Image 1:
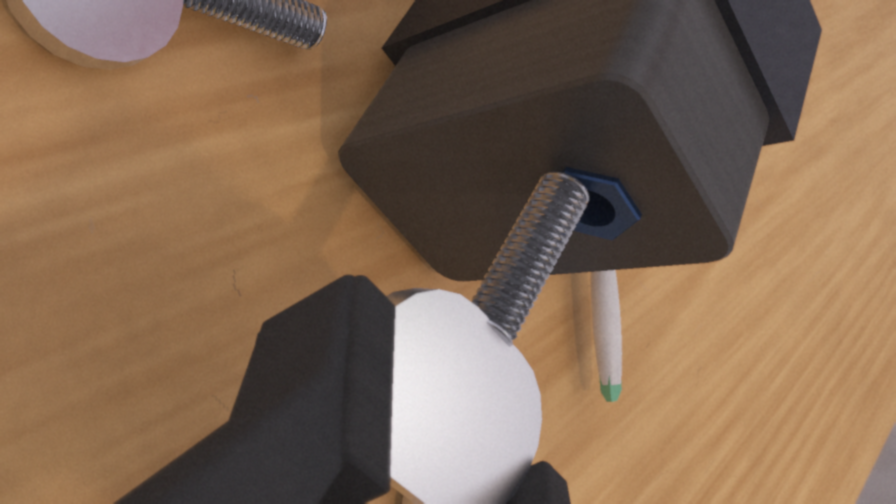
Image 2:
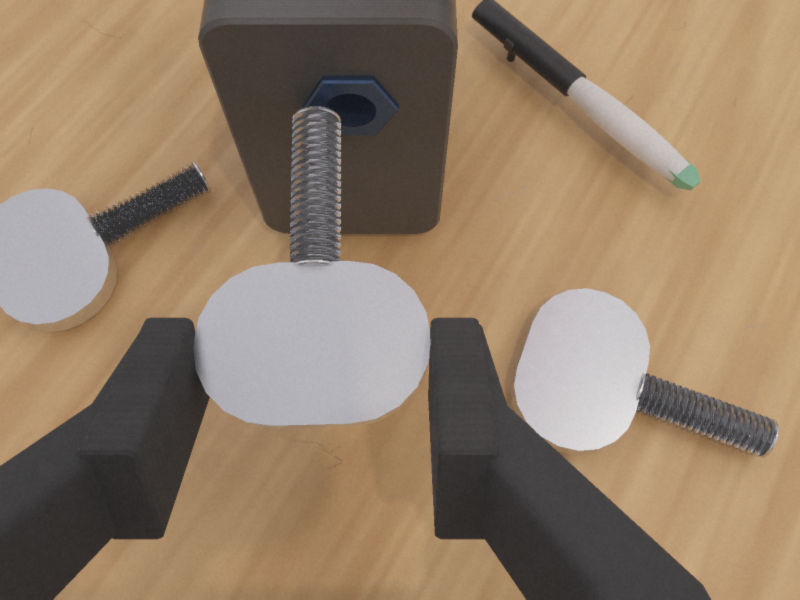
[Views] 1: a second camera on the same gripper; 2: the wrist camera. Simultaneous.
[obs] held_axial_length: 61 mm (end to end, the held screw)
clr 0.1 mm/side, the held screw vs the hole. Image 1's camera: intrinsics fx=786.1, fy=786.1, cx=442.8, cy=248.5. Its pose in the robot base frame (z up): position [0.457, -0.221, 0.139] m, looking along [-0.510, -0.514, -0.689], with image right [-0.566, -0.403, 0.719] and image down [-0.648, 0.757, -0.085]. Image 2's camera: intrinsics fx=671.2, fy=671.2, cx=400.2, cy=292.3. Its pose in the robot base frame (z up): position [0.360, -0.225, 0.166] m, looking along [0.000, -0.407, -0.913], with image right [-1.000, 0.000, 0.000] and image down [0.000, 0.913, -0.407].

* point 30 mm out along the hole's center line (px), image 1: (534, 337)
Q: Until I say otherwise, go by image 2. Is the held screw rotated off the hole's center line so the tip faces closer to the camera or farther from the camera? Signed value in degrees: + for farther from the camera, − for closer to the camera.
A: -7
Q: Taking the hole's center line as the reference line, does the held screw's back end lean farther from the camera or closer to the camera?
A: farther
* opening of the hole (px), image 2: (350, 110)
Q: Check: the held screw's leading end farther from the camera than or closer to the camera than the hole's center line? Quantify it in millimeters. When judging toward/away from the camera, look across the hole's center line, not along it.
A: 1.7 mm farther
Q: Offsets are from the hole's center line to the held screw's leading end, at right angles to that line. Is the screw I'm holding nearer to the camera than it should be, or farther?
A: It's farther than it should be.
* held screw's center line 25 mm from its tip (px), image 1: (505, 297)
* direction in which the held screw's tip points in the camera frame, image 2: [-0.03, -0.96, 0.29]
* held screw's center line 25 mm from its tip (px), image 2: (315, 233)
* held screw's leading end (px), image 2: (316, 118)
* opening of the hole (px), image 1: (589, 208)
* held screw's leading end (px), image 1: (565, 188)
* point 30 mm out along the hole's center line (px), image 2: (345, 242)
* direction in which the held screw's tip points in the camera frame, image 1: [0.48, -0.78, 0.41]
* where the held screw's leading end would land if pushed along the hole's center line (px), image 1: (567, 183)
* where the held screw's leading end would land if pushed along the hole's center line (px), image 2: (317, 113)
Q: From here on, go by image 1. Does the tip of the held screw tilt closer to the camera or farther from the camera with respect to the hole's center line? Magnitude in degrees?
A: 6° closer
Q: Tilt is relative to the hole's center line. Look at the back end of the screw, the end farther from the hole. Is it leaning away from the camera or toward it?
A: Away
